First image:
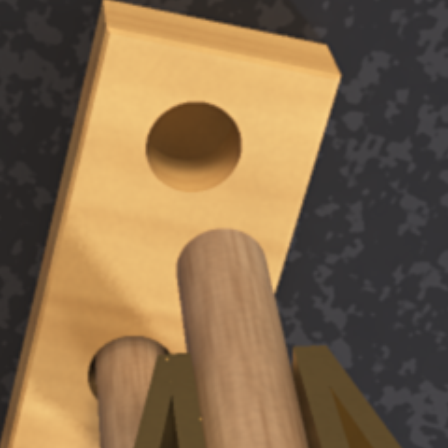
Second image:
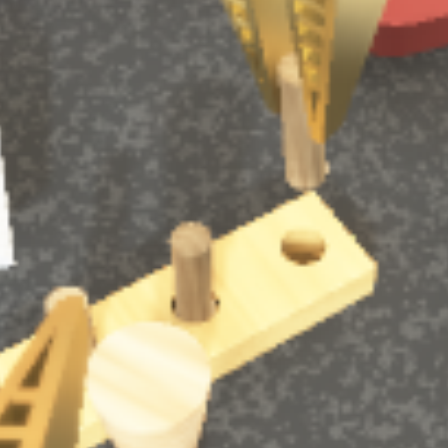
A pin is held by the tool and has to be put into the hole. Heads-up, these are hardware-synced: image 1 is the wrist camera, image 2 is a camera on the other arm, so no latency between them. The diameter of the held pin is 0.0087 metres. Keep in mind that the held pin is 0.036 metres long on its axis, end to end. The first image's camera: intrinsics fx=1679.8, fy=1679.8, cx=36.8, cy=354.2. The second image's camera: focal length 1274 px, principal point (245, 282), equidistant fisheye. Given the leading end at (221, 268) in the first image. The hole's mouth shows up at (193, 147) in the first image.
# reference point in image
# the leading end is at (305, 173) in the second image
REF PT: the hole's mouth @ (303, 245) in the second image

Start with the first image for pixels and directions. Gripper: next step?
Swing the pin's rear end 5° toward the camera, pivoting on its leading end. Move the pin 1 mm toward the camera. Then push it straight in.
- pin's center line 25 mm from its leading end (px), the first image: (247, 415)
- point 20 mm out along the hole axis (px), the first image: (209, 218)
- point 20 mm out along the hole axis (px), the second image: (306, 195)
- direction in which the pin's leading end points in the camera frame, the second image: [0.06, 0.49, 0.87]
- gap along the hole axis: 29 mm
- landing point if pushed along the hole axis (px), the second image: (300, 249)
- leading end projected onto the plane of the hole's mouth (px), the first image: (196, 157)
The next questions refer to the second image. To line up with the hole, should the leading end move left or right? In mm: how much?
0 mm
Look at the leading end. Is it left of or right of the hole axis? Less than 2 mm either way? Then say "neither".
neither
